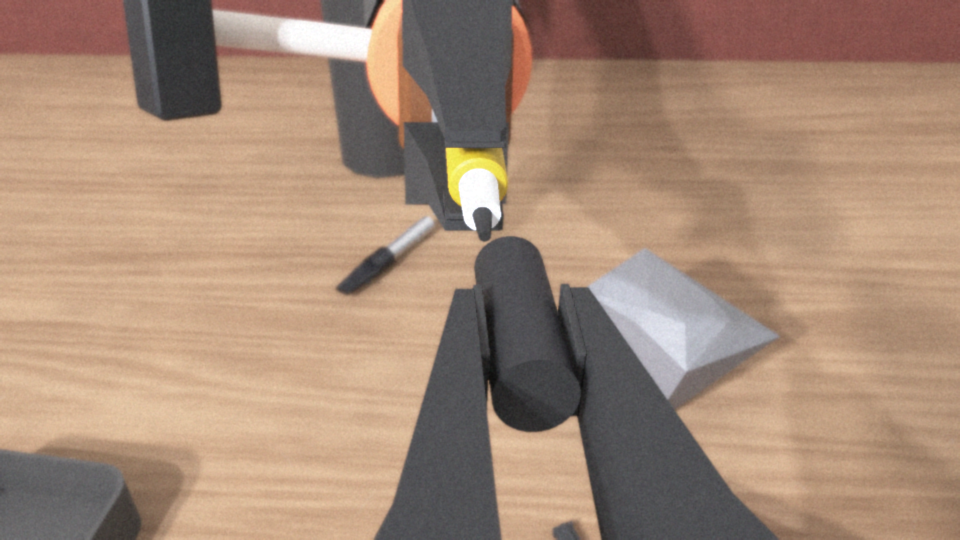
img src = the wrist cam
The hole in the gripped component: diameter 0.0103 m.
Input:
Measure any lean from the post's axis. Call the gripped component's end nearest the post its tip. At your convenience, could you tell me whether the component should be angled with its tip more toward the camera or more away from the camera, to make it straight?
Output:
Toward

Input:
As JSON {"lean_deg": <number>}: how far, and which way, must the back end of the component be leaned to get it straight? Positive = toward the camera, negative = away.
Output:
{"lean_deg": -6}

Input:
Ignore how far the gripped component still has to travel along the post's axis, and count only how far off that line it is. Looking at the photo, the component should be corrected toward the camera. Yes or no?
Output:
No

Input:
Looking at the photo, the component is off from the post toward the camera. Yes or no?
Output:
Yes

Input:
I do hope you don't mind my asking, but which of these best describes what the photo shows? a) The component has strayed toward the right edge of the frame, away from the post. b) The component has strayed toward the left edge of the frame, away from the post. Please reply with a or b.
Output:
a
